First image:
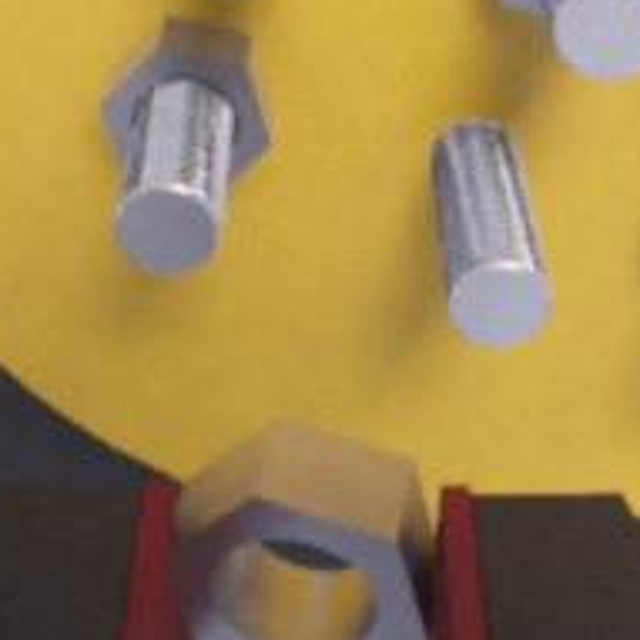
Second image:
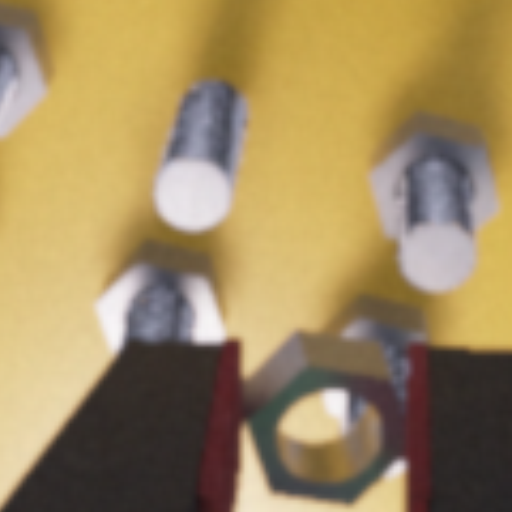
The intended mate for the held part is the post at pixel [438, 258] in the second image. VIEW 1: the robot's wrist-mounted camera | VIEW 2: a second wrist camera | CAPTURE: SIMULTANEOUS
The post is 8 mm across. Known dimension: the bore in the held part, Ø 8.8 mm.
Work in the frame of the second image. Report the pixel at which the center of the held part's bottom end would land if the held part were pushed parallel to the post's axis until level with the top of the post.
(329, 253)
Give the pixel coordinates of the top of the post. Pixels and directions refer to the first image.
(166, 231)
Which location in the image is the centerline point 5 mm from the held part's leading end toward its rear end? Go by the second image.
(326, 427)
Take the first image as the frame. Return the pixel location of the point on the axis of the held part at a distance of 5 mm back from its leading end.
(299, 577)
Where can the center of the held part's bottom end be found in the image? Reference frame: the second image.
(318, 397)
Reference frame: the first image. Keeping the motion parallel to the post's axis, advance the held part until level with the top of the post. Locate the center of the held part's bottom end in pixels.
(318, 236)
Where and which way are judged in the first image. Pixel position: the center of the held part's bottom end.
(316, 515)
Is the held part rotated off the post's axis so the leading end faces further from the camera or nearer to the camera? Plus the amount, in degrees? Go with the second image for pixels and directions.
0°
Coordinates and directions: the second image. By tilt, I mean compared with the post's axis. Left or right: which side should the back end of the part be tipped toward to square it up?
Left
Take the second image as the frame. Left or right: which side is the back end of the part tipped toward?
Right
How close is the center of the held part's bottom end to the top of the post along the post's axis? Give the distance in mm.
29 mm
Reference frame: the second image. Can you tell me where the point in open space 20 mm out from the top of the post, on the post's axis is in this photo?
(442, 352)
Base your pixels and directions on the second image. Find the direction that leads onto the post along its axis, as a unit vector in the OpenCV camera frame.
[0.02, -0.46, 0.89]
